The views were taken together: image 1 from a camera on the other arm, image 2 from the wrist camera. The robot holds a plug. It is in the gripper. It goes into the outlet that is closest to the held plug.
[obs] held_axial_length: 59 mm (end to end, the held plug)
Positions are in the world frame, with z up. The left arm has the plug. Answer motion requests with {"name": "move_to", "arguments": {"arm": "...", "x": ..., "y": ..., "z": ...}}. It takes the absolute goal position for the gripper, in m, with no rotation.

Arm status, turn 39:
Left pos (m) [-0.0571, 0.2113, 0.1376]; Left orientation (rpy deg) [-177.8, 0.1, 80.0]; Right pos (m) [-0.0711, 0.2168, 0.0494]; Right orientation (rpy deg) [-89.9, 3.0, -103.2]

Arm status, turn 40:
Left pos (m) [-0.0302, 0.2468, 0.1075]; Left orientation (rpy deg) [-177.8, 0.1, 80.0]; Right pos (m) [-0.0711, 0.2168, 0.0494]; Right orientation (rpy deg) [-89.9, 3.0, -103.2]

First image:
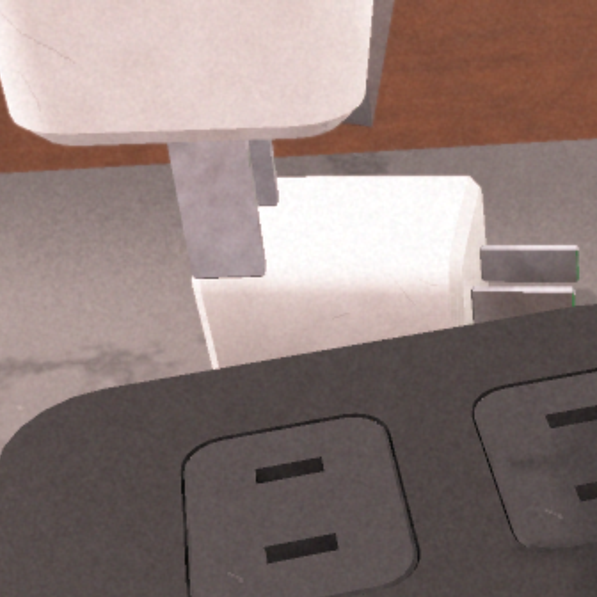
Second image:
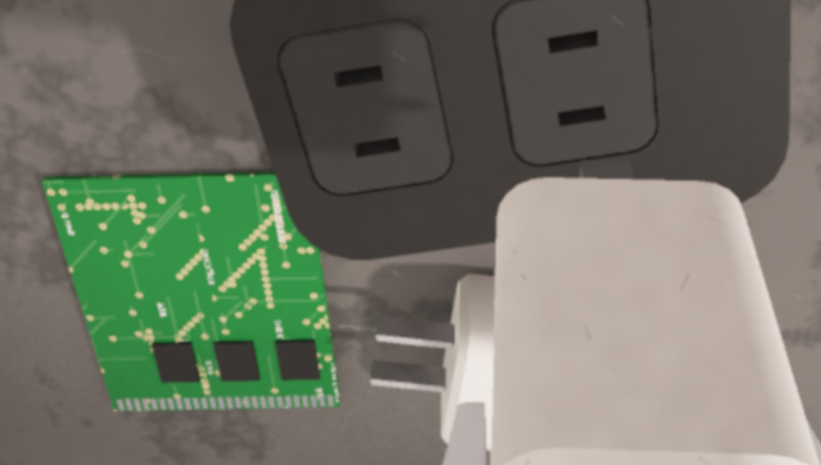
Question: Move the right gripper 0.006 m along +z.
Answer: {"name": "move_to", "arguments": {"arm": "right", "x": -0.0711, "y": 0.2168, "z": 0.0554}}
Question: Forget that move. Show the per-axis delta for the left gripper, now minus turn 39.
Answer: [0.0269, 0.0355, -0.0301]
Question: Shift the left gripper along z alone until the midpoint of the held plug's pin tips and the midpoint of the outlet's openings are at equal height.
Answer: {"name": "move_to", "arguments": {"arm": "left", "x": -0.0302, "y": 0.2468, "z": 0.0760}}
